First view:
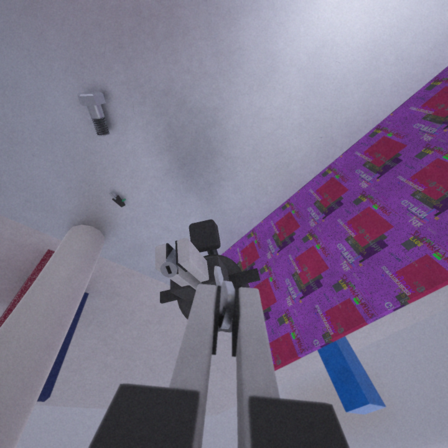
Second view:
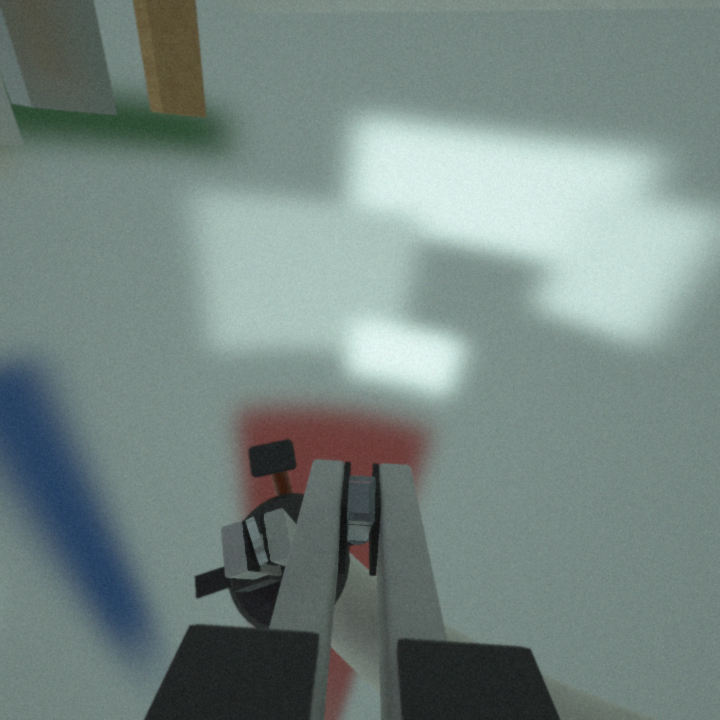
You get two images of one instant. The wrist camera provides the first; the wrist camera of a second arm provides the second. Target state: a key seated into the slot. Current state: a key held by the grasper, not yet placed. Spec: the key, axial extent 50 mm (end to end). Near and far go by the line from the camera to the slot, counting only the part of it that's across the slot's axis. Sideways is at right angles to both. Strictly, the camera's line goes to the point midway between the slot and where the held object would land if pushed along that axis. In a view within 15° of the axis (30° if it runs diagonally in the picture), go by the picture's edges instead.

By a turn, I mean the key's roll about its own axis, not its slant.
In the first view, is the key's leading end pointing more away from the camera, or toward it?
away
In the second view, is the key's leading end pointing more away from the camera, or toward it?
toward
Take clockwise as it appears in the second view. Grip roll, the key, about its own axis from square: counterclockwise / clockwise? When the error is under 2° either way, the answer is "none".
counterclockwise
